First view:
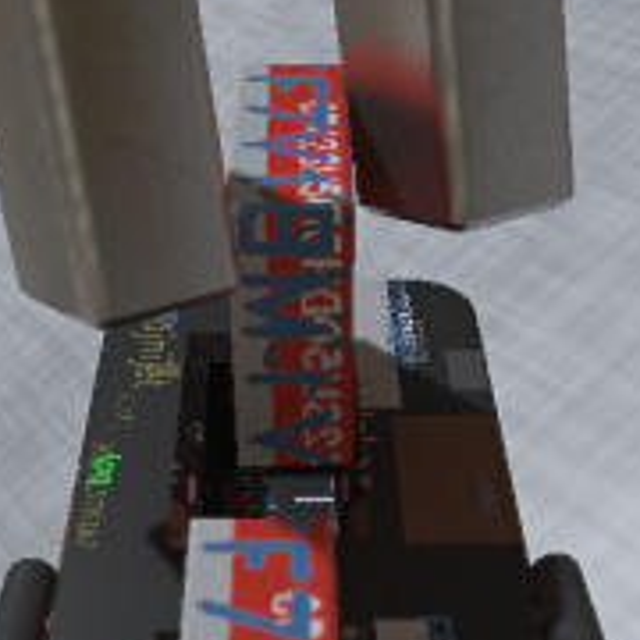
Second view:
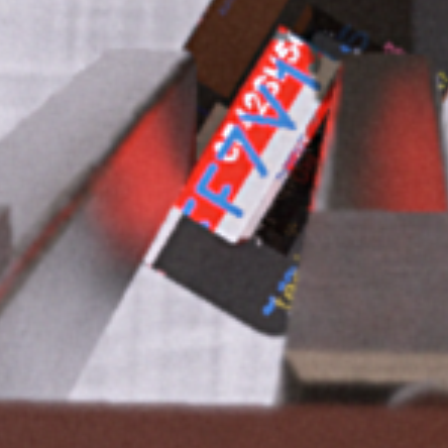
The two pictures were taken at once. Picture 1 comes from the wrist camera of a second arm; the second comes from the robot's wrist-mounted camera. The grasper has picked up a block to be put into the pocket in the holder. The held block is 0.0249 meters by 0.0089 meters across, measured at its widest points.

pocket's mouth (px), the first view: (269, 424)
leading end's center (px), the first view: (295, 380)
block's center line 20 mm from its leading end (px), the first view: (291, 159)
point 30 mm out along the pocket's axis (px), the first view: (261, 67)
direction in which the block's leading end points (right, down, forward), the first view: [0.00, 0.77, 0.64]
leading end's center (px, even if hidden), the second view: (267, 145)
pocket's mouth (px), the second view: (297, 129)
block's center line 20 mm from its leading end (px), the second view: (258, 135)
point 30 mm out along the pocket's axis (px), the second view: (281, 118)
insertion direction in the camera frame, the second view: [0.01, 0.06, 1.00]
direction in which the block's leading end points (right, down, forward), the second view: [-0.02, 0.09, 1.00]
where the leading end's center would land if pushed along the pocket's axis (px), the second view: (268, 146)
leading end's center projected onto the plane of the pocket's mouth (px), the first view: (295, 398)

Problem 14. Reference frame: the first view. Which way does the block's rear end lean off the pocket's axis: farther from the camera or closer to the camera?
closer

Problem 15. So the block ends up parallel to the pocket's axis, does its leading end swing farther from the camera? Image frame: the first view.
no

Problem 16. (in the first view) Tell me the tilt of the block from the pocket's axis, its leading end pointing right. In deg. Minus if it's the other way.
1

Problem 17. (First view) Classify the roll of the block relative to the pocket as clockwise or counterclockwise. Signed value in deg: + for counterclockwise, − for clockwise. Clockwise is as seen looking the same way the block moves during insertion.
0

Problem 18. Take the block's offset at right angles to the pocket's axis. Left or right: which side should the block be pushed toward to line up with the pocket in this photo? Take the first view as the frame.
left

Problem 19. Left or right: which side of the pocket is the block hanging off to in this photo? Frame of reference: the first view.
right

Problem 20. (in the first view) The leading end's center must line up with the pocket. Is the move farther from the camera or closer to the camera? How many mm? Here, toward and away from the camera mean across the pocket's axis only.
closer, 4.0 mm

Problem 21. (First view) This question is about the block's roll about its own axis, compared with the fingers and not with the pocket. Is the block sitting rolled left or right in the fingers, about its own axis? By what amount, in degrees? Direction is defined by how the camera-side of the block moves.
left, 30°
